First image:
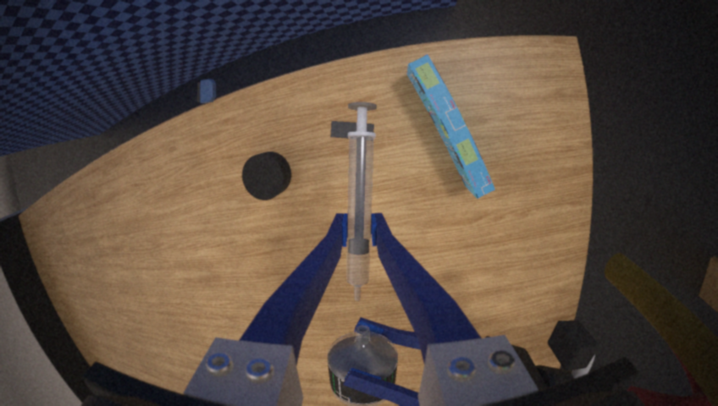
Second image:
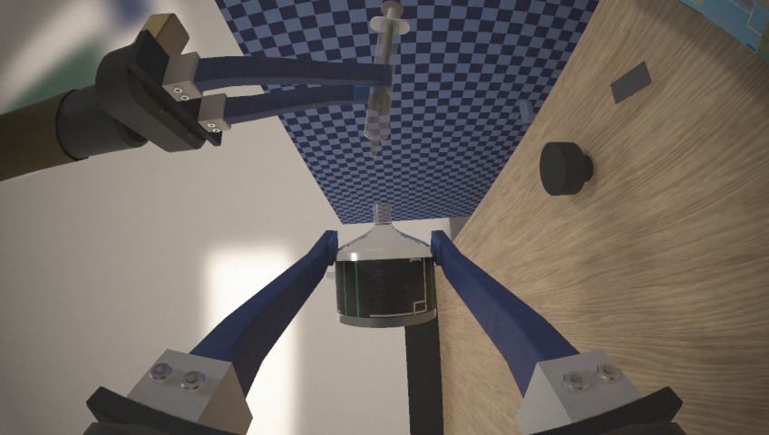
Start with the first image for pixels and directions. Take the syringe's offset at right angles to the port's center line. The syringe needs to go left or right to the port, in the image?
Right
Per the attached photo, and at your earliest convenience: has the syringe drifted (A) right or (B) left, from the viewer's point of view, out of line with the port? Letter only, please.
B
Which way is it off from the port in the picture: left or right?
Left
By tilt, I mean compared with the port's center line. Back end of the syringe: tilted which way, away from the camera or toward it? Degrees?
Away from the camera, 8.3°
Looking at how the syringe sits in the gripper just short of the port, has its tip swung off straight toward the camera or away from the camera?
Its tip has swung 8.3° toward the camera.
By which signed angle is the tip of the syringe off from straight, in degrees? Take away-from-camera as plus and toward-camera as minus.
-8.3°
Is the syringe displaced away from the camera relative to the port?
No
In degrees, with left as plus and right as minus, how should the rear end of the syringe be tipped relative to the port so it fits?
+2.0°
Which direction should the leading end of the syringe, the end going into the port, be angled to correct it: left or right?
right
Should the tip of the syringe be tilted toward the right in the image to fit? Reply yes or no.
yes
